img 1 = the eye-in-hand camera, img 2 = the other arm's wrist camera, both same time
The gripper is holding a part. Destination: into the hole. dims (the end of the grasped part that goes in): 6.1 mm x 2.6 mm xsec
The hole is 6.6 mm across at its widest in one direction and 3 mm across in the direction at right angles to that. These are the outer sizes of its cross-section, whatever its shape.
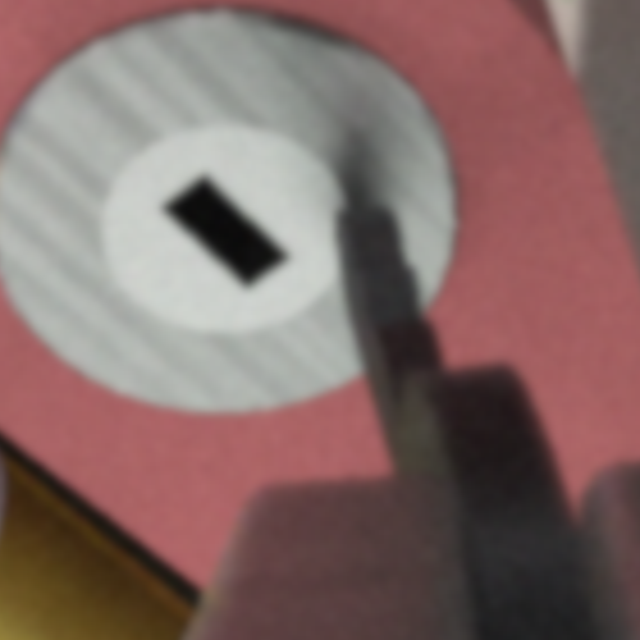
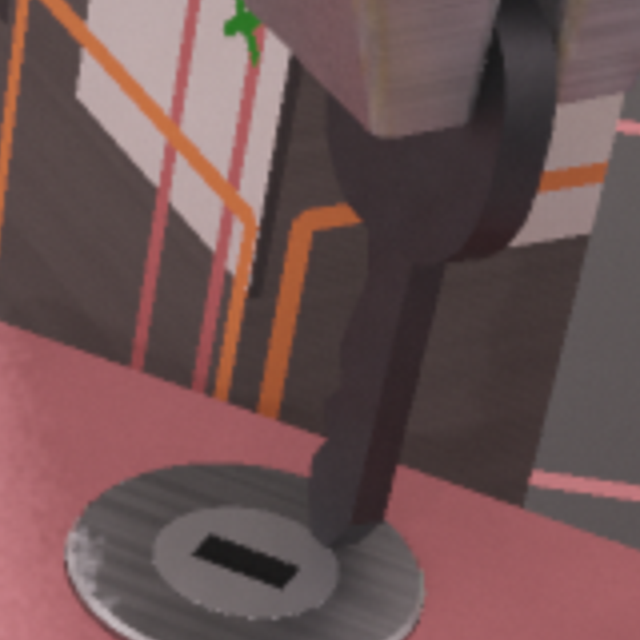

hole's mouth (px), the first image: (226, 232)
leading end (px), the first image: (359, 224)
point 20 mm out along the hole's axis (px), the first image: (240, 496)
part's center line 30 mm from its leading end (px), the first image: (484, 611)
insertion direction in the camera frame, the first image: [-0.10, -0.64, 0.76]
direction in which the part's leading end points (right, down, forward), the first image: [-0.18, -0.57, 0.80]
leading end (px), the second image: (333, 539)
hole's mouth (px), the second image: (245, 561)
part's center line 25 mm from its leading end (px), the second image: (414, 197)
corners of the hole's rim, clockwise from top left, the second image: (209, 533), (301, 567), (282, 590), (190, 555)
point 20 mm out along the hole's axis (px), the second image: (294, 304)
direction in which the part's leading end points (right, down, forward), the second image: [-0.08, 0.82, 0.57]
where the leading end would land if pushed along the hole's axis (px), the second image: (333, 542)
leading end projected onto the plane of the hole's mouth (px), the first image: (358, 221)
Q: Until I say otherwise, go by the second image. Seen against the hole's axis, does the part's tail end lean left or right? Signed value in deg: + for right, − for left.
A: 1
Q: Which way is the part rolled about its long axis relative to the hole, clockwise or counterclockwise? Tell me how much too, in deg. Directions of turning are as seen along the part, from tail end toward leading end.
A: clockwise, 37°
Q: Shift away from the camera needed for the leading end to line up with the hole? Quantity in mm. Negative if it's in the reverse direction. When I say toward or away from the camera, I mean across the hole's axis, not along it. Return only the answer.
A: -3.9
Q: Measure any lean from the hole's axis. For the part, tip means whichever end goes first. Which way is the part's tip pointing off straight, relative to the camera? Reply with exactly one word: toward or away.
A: toward
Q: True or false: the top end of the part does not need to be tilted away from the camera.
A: True
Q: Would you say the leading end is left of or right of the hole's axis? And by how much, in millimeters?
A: right, 5.3 mm
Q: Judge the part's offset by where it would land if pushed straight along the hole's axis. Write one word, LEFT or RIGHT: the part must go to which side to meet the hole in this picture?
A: LEFT
